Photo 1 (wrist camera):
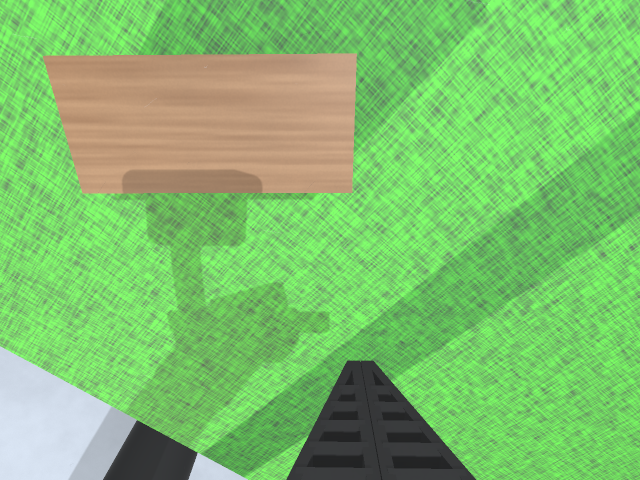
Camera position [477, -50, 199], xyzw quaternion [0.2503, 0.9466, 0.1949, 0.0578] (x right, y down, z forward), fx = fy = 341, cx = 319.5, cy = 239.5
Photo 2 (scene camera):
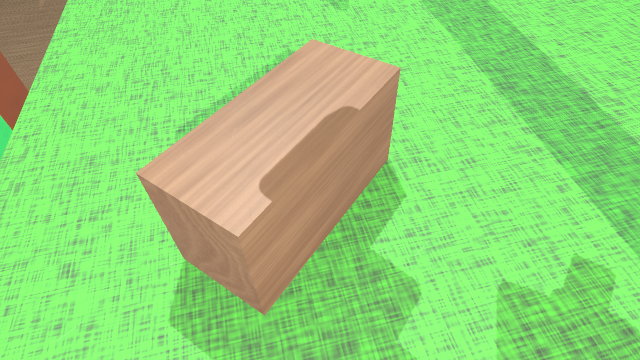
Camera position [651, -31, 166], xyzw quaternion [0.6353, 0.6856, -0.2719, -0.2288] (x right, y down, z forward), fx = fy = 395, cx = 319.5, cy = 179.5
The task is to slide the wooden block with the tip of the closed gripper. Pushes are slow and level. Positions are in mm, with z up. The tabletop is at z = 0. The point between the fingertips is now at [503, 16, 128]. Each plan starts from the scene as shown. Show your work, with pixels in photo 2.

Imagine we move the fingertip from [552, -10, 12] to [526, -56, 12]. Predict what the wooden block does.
Center of mass: [290, 164]
Path: [396, 244] to [302, 194]
The line of the push goes through the center of mass.
That leaves almost no lever to turn it.
Answer: It slides along with almost no turn.

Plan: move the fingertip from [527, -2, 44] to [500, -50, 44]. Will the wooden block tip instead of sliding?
Center of mass: [290, 164]
Path: [420, 155] to [316, 112]
The push is 44 mm up, and the edge of the base is 30 mm past the center of mass.
Tipping takes table friction over about 0.7, and most tables have less.
Answer: No

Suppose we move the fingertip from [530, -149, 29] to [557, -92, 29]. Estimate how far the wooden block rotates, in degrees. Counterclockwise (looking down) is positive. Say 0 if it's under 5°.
Center of mass: [290, 164]
Path: [109, 170] to [206, 222]
Looking along the push, its line passes 45 mm right of the center of mass.
Pushing on the right turns it counterclockwise.
Answer: 19

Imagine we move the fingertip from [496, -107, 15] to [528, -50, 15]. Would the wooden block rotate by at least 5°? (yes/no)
Center of mass: [290, 164]
Path: [218, 147] to [312, 196]
The line of the push goes through the center of mass.
That leaves almost no lever to turn it.
Answer: no

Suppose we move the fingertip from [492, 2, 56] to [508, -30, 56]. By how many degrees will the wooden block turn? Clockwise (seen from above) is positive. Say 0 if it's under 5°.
Center of mass: [290, 164]
Path: [427, 86] to [356, 105]
The line of the push goes through the center of mass.
The fingertip meets that side 55° from head-on, so it slides along it, and the force ends up right of the center of mass.
That turns it counterclockwise.
Answer: -9

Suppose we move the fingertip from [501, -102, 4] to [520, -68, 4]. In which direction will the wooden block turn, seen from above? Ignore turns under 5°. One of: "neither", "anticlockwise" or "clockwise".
Center of mass: [290, 164]
Path: [228, 166] to [282, 195]
Looking along the push, its line passes 1 mm right of the center of mass.
That leaves almost no lever to turn it.
Answer: neither
